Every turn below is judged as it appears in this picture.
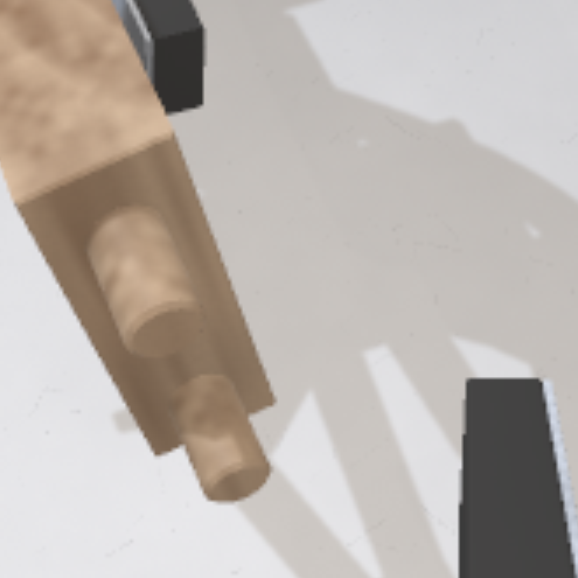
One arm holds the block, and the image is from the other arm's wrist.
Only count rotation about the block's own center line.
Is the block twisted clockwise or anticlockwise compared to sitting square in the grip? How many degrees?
13 degrees anticlockwise
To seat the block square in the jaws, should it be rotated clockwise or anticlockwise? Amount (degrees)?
13 degrees clockwise
